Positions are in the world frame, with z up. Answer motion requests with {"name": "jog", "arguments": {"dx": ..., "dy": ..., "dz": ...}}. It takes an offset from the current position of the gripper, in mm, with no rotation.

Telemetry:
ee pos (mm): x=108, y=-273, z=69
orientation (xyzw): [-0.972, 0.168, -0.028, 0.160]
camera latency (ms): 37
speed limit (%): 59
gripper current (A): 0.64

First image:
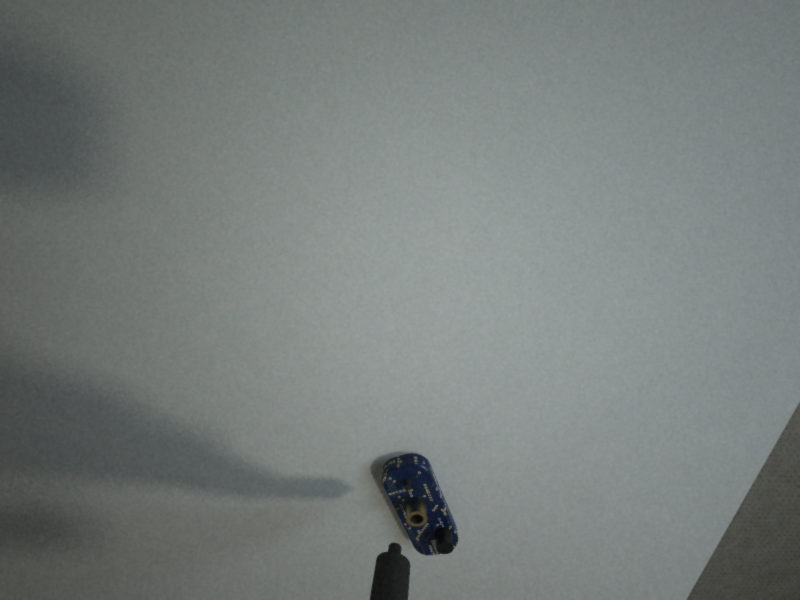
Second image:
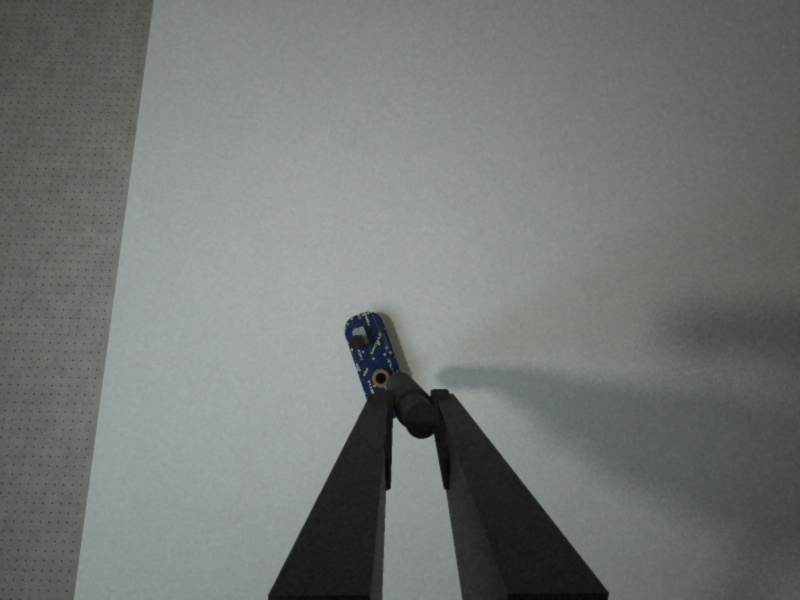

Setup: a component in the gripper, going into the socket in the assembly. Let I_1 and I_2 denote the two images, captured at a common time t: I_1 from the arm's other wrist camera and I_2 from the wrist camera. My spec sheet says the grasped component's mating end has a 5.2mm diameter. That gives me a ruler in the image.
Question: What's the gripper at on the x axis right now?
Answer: 108 mm
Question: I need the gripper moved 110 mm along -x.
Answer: {"name": "jog", "arguments": {"dx": -110, "dy": 0, "dz": 0}}
